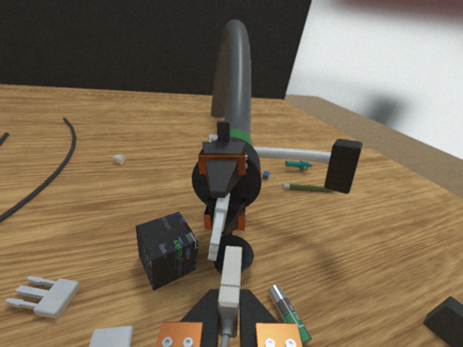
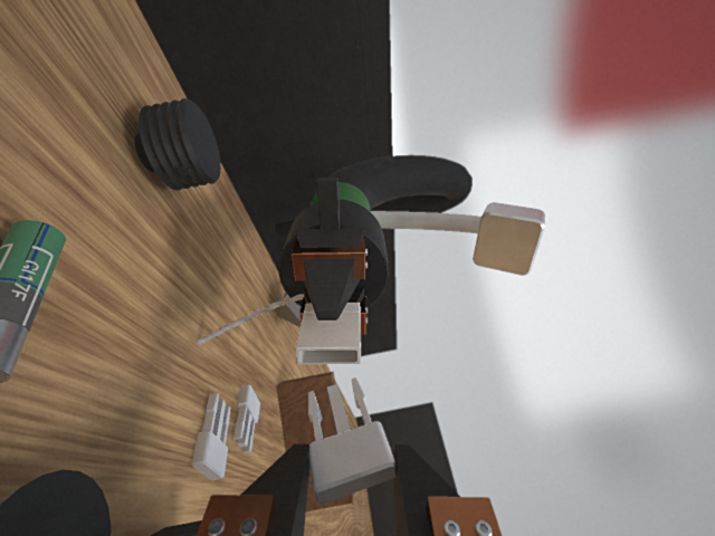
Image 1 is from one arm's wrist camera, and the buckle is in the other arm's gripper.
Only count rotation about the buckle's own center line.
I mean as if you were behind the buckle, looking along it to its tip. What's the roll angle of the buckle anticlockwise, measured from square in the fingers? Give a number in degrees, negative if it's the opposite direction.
+11
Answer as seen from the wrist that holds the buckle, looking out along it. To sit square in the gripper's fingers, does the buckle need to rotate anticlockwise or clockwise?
Clockwise
